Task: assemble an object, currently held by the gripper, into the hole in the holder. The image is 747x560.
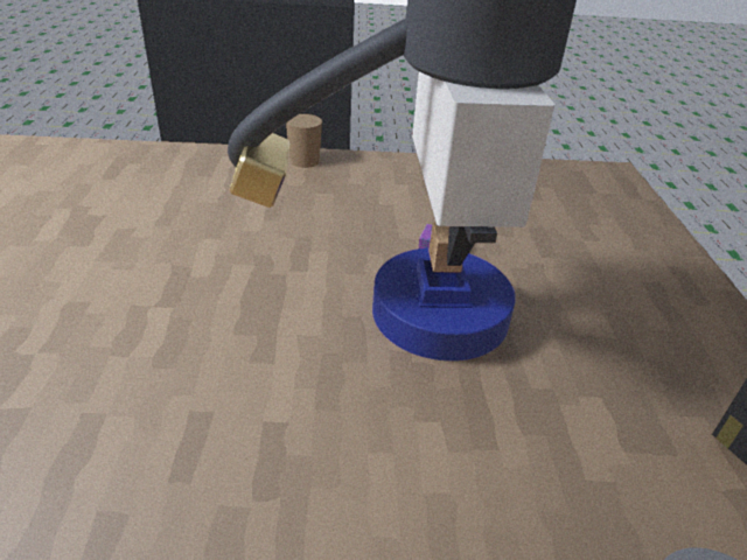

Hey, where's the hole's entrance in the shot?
(443, 273)
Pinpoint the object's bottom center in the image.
(444, 262)
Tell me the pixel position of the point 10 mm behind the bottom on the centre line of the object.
(446, 247)
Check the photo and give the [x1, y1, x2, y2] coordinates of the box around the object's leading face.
[429, 252, 459, 272]
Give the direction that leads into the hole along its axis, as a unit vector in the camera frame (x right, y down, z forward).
[-0.06, 0.80, 0.60]
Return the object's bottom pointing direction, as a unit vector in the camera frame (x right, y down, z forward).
[-0.05, 0.80, 0.59]
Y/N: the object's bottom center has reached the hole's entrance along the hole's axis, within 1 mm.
no
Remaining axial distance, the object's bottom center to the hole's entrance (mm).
6.5 mm
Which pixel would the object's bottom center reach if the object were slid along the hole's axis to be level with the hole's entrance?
(443, 271)
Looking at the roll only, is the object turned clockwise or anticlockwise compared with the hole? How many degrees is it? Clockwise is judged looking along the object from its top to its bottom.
0 deg
